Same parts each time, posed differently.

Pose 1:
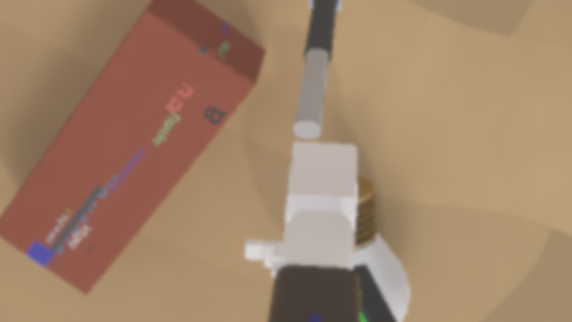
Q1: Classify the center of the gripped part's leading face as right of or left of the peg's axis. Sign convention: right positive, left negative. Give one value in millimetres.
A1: +3.9

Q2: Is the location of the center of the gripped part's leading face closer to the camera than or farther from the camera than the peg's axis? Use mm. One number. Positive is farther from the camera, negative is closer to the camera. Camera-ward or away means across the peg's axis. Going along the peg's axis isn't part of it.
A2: -2.0

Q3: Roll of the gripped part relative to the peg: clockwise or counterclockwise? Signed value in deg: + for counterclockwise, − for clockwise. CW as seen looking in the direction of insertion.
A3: +1

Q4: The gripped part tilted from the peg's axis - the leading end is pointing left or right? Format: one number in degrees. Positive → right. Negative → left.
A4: -1

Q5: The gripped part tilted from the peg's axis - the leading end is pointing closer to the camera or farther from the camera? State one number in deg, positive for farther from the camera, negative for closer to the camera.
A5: +1
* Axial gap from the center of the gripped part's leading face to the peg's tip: 17.9 mm

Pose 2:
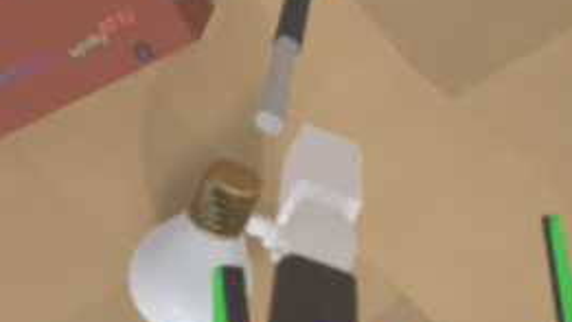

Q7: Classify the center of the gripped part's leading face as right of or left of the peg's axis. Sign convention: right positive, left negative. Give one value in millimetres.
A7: +10.1

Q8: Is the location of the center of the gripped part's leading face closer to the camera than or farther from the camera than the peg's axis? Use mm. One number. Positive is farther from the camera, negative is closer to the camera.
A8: +2.0

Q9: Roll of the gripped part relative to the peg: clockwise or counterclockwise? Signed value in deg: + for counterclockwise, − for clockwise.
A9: +7

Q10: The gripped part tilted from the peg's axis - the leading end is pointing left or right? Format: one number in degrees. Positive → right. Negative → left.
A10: -2

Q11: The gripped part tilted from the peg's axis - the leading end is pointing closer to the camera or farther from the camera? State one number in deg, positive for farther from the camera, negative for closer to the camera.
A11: -1
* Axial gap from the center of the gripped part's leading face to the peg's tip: 4.9 mm

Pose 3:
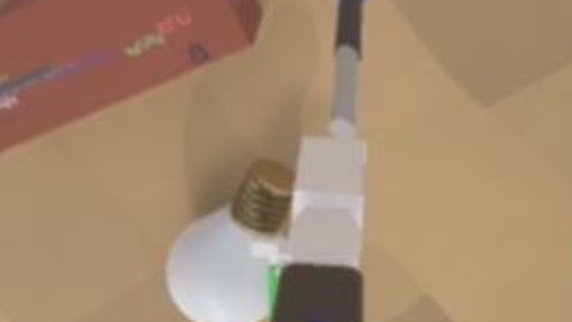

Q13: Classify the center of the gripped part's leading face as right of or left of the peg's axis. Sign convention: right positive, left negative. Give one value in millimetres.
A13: -1.5

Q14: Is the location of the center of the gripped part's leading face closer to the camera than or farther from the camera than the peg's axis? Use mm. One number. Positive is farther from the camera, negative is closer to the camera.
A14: -0.8

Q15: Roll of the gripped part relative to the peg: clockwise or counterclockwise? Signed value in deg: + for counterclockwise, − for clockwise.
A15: +30

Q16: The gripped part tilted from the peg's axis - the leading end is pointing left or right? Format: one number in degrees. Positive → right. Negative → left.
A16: 0

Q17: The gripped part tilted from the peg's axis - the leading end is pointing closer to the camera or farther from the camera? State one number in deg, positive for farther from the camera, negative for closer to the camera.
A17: 0
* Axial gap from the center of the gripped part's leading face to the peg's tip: 15.1 mm

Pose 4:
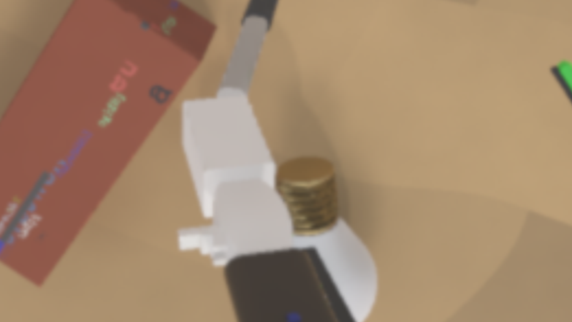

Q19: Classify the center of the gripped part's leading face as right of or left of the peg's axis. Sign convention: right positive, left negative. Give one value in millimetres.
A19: -1.5

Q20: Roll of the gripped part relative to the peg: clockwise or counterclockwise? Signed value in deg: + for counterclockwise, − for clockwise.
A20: 0

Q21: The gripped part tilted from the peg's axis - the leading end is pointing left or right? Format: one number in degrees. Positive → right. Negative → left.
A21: -22

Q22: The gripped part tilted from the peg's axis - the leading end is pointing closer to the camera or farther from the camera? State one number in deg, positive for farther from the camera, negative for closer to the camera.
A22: -3
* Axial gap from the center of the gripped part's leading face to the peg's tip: 10.3 mm

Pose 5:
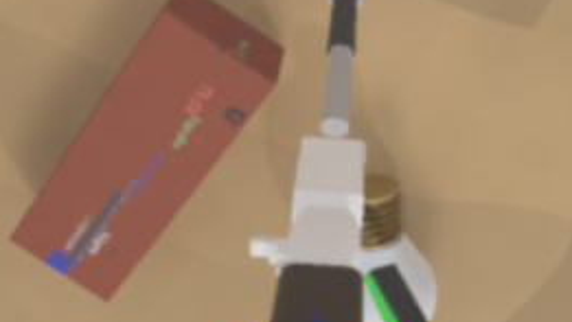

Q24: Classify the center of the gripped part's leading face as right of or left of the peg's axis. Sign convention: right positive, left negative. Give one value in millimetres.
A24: 0.0

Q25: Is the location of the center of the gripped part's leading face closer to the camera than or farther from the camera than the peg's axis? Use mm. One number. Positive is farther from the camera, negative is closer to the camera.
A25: 0.0

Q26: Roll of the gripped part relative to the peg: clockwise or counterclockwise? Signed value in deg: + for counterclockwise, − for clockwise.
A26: 0

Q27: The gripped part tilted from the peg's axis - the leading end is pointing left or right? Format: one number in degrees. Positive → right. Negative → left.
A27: 0

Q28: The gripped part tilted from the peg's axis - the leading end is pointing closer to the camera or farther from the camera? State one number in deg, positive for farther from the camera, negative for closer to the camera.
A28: 0
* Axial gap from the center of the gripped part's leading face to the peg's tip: 13.9 mm

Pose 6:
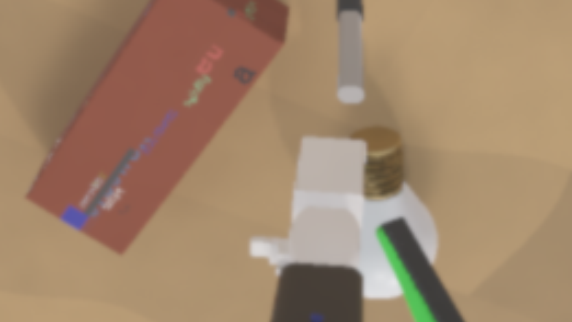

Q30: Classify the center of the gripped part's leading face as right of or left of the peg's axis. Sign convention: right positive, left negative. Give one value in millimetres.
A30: -3.5

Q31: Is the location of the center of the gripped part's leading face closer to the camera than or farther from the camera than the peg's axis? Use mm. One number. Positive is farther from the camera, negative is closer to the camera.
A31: -0.4

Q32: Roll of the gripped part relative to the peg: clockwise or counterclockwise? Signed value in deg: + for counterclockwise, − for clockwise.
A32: 0

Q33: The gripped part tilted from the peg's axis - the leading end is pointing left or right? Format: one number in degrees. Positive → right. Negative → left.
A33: +1

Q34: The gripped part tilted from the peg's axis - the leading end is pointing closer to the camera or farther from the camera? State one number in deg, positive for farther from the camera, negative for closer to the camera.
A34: +4
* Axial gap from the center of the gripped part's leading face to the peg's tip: 26.2 mm

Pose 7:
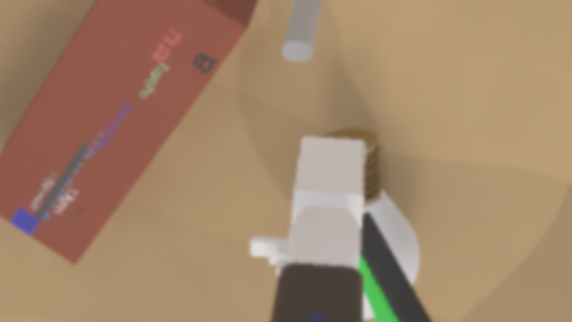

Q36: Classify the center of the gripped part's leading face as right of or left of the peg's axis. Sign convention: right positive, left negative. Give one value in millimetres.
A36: +8.6

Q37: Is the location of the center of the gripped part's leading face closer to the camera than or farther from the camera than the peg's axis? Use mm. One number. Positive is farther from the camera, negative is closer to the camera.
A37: +16.9

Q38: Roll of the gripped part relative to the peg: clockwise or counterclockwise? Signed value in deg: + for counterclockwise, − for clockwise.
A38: 0

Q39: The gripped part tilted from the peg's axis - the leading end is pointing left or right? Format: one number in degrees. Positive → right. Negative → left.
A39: 0

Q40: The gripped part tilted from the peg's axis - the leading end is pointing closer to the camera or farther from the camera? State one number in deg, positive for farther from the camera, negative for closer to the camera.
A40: 0
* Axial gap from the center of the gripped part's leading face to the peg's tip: 7.3 mm

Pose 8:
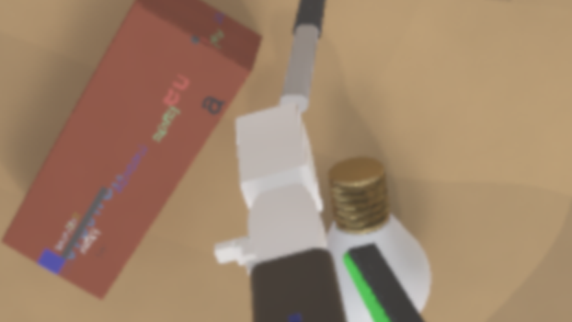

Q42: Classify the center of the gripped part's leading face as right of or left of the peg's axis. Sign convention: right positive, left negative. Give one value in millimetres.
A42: -2.8

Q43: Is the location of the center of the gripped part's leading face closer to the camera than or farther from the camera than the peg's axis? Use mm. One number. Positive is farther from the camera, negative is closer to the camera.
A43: -1.2

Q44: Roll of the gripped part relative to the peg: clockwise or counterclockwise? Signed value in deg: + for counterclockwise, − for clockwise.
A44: +14

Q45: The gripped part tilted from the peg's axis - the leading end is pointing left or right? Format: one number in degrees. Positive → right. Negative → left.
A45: -11

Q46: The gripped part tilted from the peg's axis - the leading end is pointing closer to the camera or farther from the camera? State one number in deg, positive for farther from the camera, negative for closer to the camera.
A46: -5
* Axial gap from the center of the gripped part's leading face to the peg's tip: 15.5 mm
